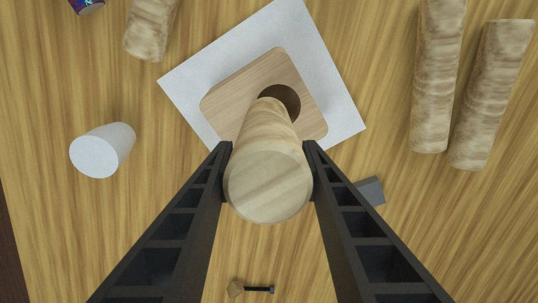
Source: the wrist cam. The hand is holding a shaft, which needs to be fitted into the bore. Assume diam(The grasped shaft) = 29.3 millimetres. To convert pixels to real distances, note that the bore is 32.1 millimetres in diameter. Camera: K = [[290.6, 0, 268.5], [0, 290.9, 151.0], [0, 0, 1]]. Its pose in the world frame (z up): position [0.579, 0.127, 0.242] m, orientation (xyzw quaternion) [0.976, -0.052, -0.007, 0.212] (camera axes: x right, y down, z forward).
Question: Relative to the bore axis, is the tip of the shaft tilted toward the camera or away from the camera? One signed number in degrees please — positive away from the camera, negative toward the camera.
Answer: 7
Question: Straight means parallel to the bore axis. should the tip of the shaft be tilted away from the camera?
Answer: no
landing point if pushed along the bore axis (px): [267, 115]
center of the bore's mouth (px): [278, 107]
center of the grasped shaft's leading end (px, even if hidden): [267, 117]
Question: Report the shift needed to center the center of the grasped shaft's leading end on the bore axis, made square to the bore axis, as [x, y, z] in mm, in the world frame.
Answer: [8.4, 5.6, 0.0]
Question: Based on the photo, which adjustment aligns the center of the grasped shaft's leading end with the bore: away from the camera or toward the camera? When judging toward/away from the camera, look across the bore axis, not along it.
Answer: toward
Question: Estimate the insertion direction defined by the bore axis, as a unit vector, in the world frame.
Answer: [0.00, 0.00, -1.00]
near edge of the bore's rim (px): [276, 84]
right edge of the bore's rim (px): [300, 105]
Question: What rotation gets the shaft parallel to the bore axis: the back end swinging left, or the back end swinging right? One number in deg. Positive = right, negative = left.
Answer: 0
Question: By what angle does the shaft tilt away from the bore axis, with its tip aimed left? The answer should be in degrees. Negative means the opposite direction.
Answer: 0
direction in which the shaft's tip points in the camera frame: [-0.01, -0.30, 0.95]
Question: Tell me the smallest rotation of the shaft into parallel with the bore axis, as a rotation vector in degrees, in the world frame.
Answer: [7, -1, 0]
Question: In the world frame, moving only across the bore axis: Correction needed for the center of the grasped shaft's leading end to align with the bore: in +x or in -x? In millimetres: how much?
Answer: +x, 8.4 mm
